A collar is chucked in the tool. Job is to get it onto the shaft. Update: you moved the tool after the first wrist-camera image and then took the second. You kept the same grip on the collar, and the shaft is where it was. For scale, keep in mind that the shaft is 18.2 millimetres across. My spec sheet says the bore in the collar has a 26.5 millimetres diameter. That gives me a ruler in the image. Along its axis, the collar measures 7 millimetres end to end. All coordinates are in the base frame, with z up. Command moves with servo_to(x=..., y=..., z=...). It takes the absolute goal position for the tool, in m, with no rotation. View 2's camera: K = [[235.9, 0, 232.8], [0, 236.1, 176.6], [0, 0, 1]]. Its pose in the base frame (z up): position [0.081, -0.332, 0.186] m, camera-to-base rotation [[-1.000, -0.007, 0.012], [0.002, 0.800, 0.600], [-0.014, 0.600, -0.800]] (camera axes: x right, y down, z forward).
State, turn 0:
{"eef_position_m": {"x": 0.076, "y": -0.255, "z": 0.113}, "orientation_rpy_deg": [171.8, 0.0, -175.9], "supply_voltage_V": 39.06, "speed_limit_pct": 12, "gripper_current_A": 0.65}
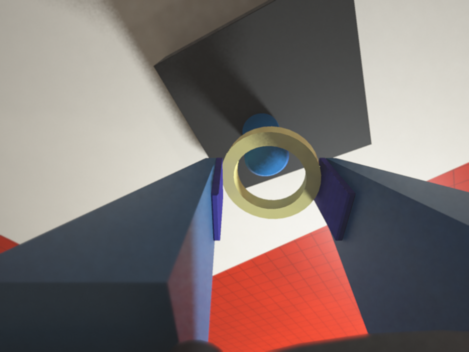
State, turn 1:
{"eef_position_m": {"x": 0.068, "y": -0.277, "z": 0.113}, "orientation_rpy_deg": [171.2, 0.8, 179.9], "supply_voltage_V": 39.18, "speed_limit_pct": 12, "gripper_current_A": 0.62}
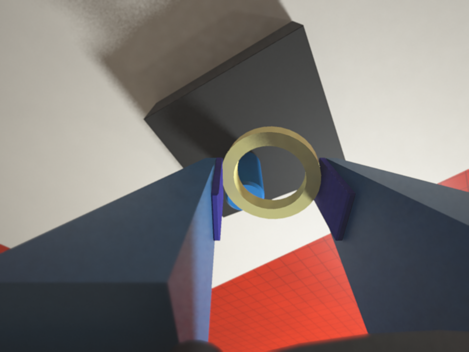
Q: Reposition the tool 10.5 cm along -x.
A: servo_to(x=-0.037, y=-0.277, z=0.113)
